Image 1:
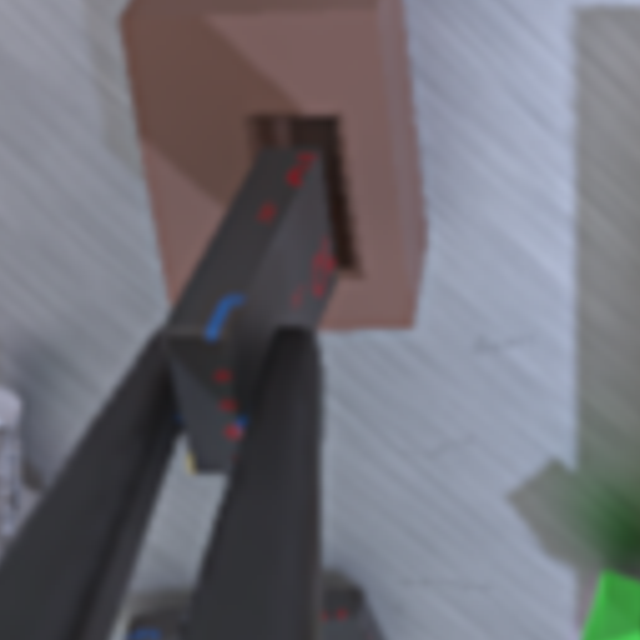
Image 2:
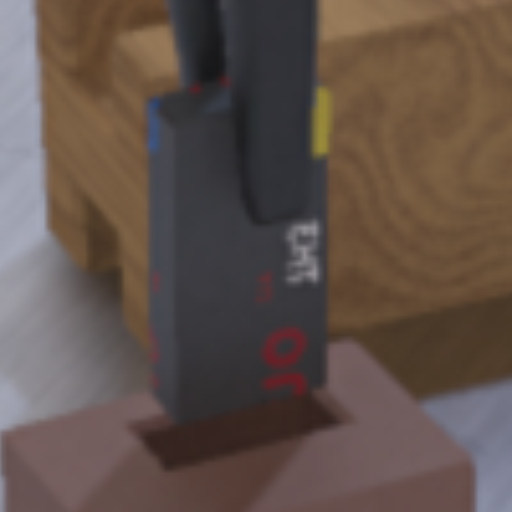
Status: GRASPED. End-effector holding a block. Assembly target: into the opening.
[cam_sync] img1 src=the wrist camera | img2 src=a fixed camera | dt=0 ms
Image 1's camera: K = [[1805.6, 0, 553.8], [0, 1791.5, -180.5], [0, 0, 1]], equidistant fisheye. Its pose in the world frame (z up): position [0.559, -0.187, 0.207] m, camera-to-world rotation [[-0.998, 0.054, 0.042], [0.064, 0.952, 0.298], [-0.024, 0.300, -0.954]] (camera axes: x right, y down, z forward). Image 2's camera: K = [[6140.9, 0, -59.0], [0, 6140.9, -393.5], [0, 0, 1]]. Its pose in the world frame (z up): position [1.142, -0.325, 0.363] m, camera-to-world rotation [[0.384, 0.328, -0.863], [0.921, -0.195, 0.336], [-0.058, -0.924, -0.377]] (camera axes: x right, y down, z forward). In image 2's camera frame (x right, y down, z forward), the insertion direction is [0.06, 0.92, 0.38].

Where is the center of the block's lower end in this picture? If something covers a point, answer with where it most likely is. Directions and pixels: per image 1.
(300, 214)

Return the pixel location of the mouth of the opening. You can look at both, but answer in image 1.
(305, 199)

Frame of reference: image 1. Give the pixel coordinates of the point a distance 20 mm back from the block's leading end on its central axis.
(256, 305)

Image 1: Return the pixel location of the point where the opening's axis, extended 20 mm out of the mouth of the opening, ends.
(278, 288)

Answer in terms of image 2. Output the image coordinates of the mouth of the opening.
(240, 422)

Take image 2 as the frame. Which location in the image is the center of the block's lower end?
(239, 393)

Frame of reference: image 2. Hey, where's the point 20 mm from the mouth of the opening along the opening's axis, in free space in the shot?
(233, 262)

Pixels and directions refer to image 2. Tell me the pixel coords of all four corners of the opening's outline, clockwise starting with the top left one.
(135, 426), (308, 380), (346, 419), (171, 465)

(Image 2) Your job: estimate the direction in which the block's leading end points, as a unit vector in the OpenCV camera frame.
[0.03, 0.89, 0.46]

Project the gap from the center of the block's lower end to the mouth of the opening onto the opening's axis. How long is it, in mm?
4 mm

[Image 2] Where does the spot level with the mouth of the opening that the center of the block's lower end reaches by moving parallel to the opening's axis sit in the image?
(240, 422)

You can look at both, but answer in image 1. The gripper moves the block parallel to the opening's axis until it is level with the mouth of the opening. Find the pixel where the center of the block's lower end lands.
(305, 199)

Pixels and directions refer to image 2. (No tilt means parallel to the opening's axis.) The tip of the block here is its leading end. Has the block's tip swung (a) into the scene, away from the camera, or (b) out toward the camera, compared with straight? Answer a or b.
a

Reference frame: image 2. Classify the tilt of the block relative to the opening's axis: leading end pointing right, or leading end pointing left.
left

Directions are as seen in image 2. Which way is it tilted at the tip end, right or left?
left

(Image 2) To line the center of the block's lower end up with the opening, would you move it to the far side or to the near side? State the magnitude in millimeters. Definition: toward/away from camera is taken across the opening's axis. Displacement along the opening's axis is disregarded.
0 mm

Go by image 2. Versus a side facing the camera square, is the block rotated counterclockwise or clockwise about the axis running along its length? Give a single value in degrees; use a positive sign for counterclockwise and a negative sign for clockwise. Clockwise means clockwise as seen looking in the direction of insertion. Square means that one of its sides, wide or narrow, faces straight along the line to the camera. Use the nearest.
25

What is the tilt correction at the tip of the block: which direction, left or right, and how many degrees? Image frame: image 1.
Left, 5°

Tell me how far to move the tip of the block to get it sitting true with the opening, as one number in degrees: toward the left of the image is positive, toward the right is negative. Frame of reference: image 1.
5°
